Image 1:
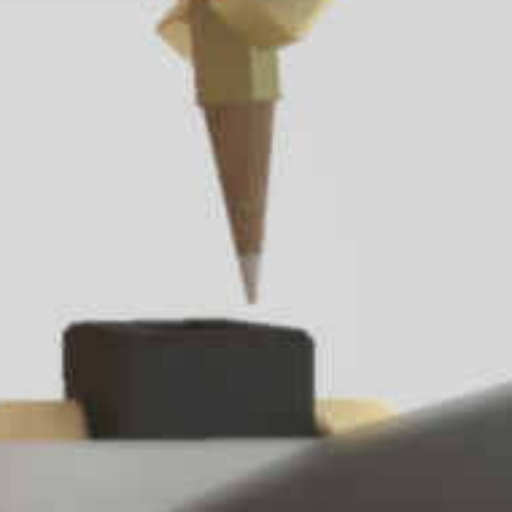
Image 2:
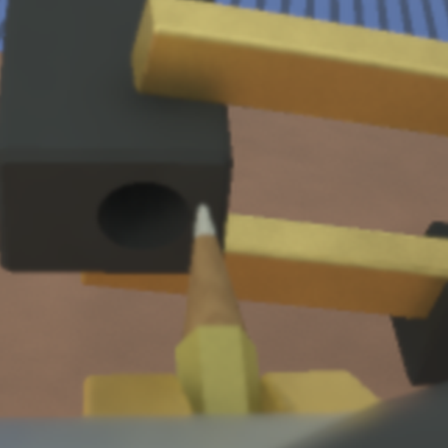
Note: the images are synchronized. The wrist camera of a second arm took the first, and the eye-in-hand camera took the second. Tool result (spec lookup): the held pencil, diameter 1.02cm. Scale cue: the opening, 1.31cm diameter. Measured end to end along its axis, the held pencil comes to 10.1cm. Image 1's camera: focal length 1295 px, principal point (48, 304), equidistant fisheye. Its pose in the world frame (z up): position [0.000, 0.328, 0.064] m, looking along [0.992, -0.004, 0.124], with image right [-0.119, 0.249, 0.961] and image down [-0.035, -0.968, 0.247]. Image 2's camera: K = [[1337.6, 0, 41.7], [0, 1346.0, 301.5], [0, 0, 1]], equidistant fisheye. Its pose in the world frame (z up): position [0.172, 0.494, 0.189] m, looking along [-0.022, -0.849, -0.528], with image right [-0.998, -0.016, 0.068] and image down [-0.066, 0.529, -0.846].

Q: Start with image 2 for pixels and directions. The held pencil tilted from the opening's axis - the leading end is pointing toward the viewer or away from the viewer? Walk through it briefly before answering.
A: If it were straight, the held pencil would be seen about 43° from end-on
It's seen about 47° from end-on
Its back end leans 47 - 43 = 4° away from the viewer, so its leading end points toward the viewer
Answer: toward

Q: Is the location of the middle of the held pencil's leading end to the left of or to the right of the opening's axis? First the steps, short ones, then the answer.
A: Leading end at (202, 208), opening at (143, 216)
Gap along the axis ≈ 2.9 mm
Pushed straight in, it lands at (201, 194)
Its miss has a component of 59.0 px to the right
Scale that way ≈ 7.2 px/mm
Offset = 59.0 / 7.2 = 8.2 mm
Answer: right

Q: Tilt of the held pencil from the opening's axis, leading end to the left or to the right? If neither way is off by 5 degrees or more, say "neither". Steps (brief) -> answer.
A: Leading end at (202, 208)
30 mm back along its center line: (219, 390)
If it were straight, that would be at (214, 380)
The difference has a component of 5.0 px to the right
At about 8.21 px/mm, that's 5.0 / 8.21 = 0.6 mm
Its back end leans asin(0.6 / 30) = 1° that way, so its leading end points to the left
Answer: neither

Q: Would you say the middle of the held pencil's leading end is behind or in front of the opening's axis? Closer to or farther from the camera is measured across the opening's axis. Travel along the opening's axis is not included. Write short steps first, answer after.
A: Image 2: leading end at (202, 208), opening at (143, 216)
Image 1: leading end at (252, 304), opening at (196, 326)
Let g be the gap along the axis, d the offset away from image 2's camera, and s the offset to the right in image 2
s ≈ 8.2 mm
In image 2 it looks -0.9 mm out along the axis: 0.69 g + 0.72 d - 0.02 s = -0.9
In image 1 it looks 2.5 mm out along the axis: 1.0 g - 0.02 d - 0.05 s = 2.5
Solving: g = 2.8 mm, d = -3.7 mm
Answer: in front

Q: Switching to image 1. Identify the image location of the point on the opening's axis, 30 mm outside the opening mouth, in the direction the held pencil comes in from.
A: (192, 81)

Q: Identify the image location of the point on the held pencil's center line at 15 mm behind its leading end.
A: (244, 176)

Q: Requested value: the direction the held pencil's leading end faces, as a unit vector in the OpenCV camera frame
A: [0.07, 0.99, 0.07]

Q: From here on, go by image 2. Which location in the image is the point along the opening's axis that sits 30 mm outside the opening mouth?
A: (147, 384)

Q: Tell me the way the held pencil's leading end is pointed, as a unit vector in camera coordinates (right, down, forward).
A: [0.01, -0.78, 0.63]

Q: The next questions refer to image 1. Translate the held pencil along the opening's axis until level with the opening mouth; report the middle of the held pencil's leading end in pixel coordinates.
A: (252, 328)

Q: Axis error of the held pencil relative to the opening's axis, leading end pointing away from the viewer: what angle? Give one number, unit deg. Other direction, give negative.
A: 3

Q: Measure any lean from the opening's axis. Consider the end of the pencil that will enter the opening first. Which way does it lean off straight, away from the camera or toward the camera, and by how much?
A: Away from the camera, 3°
